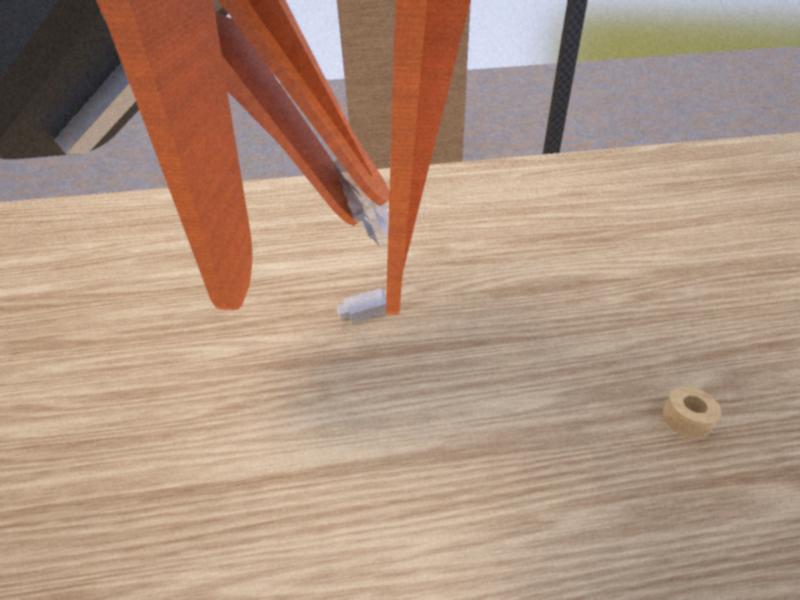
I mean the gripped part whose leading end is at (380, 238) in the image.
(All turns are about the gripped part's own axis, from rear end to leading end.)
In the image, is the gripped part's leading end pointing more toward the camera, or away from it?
Toward
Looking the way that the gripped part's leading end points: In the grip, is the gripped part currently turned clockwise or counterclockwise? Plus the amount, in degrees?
7° counterclockwise
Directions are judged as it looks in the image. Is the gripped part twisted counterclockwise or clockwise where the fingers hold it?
Clockwise
